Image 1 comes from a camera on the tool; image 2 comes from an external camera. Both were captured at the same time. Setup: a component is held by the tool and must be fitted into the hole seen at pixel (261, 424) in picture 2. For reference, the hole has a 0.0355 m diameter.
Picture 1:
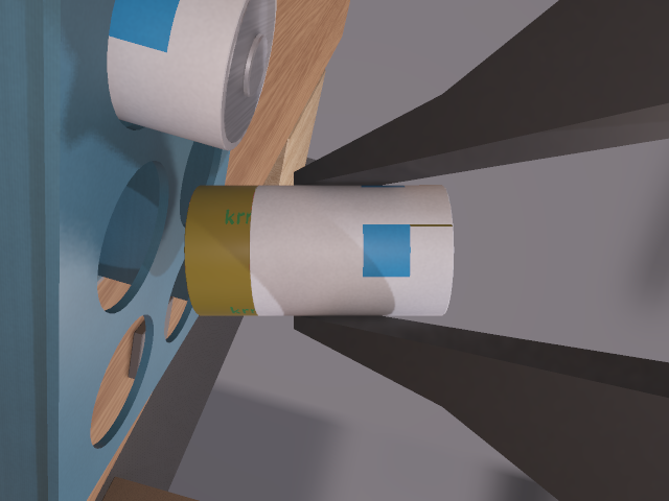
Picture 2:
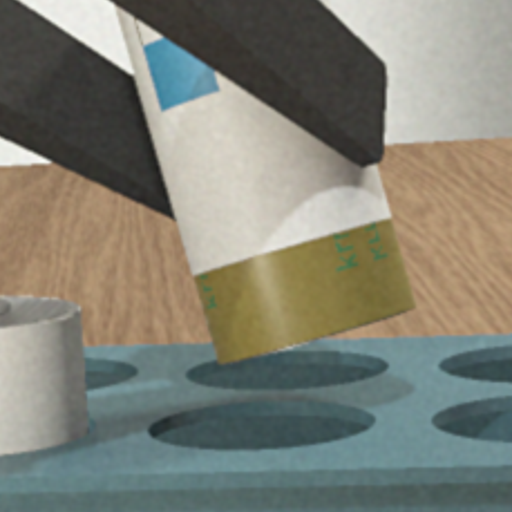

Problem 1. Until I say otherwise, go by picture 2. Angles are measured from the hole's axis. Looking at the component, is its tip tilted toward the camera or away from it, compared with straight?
toward

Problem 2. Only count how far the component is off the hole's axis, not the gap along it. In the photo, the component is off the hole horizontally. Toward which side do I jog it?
The left side

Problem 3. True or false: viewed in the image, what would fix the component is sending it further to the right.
False

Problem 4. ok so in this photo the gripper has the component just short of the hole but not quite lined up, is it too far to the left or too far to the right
too far to the right

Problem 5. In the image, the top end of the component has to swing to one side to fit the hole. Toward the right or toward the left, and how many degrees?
Toward the right, 13.5°

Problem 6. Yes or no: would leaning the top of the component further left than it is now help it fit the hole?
no

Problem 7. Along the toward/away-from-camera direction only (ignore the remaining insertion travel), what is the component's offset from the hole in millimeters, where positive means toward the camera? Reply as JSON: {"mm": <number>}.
{"mm": -14}
